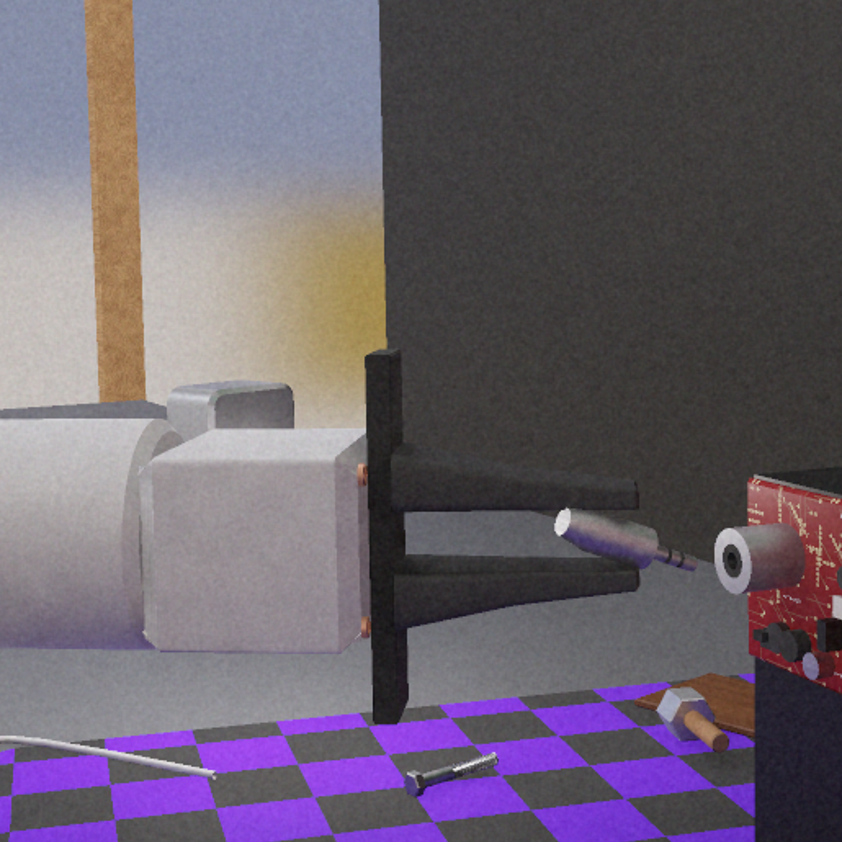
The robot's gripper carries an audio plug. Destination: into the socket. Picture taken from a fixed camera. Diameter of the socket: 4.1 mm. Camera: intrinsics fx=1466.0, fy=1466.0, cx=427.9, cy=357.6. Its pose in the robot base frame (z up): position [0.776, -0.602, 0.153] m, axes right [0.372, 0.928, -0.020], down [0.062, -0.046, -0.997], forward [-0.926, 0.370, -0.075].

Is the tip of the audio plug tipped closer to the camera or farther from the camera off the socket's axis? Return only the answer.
farther
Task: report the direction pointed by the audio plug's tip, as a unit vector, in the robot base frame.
[0.01, 0.93, -0.36]
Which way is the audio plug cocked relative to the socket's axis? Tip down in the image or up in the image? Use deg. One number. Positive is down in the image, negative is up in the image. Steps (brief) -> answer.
Tip at (694, 565)
30 mm back along its center line: (586, 529)
If it were straight, that would be at (580, 578)
The difference has a component of 47.7 px up in the image
At about 4.49 px/mm, that's 47.7 / 4.49 = 10.6 mm
Its tail end leans asin(10.6 / 30) = 21° that way, so its tip points down in the image
Answer: 21
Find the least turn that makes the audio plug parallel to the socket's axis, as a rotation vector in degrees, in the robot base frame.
[21, 0, 1]
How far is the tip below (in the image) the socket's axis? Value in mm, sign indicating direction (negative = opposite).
-0.1
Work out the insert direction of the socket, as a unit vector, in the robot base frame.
[0.00, 1.00, 0.00]
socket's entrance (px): (732, 561)
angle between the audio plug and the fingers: 34°
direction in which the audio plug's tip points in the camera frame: [0.88, 0.32, 0.36]
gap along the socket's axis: 10.2 mm
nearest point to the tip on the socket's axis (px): (694, 565)
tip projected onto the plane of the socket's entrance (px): (732, 560)
